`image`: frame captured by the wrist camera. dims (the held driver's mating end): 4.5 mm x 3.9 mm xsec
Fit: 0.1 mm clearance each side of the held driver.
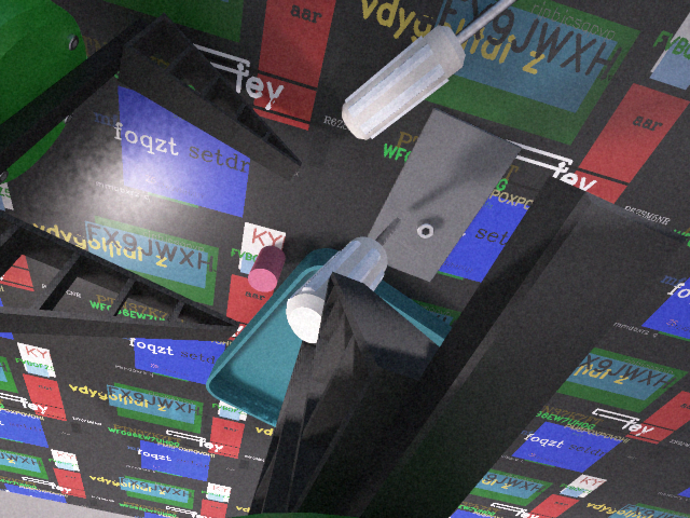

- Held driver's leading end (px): (397, 221)
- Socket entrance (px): (425, 231)
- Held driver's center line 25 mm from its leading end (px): (382, 238)
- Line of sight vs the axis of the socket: 30 degrees
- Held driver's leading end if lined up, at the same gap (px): (426, 233)
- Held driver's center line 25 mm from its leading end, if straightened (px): (400, 246)
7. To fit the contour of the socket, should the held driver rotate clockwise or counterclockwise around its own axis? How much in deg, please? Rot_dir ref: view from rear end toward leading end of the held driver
Unclear from this view: probably between 6 degrees clockwise and 29 degrees counterclockwise. A closer look or another angle would help.
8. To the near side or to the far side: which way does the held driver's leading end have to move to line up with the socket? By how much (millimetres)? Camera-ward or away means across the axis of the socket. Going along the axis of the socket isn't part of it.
Far side, 10.5 mm
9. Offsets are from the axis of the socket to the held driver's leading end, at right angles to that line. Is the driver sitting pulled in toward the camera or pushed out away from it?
Pulled in toward the camera, 10.5 mm.
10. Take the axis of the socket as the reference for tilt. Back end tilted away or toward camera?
toward
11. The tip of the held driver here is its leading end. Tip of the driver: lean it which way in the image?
Left
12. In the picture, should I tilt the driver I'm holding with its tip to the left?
Yes
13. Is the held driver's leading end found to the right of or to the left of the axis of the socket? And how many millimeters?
Left, 13.7 mm
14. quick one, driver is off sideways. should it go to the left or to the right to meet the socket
to the right
